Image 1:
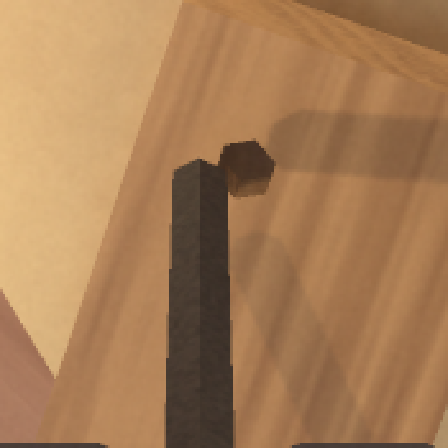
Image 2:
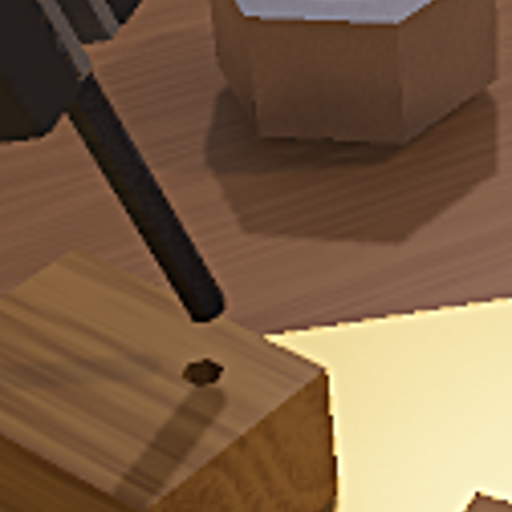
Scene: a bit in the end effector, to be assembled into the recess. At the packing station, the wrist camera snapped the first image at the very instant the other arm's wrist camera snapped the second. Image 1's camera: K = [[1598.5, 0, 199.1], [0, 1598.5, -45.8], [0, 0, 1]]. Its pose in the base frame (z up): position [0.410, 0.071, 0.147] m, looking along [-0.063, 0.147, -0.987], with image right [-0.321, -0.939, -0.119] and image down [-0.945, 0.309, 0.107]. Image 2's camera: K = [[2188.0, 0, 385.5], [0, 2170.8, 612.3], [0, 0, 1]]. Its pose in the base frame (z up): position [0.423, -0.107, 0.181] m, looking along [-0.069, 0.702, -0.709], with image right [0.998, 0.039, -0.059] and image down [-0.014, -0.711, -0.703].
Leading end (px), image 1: (199, 182)
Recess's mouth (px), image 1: (244, 169)
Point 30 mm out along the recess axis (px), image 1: (201, 283)
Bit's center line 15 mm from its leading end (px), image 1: (199, 301)
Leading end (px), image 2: (210, 311)
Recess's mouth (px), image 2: (202, 372)
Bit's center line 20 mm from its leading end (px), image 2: (129, 177)
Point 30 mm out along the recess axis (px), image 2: (169, 156)
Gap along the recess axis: 7.1 mm
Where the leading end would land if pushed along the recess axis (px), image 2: (217, 358)
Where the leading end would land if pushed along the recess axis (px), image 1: (209, 161)
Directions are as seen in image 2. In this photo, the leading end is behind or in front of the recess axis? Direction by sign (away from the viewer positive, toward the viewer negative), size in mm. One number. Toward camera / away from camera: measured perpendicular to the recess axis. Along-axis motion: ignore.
2.2
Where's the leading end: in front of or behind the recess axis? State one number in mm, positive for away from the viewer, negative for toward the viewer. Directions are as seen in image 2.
2.2
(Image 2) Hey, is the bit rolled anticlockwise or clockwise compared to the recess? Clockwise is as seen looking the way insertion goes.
Anticlockwise
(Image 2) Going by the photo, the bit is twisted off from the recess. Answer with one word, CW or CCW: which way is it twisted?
CCW
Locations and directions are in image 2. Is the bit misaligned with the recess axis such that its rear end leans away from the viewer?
Yes
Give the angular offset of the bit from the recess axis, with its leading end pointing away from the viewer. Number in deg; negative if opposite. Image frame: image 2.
-4
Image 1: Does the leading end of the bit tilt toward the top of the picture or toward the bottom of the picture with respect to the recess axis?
Up
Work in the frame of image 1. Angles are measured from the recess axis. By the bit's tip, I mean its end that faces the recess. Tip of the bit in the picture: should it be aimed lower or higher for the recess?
lower
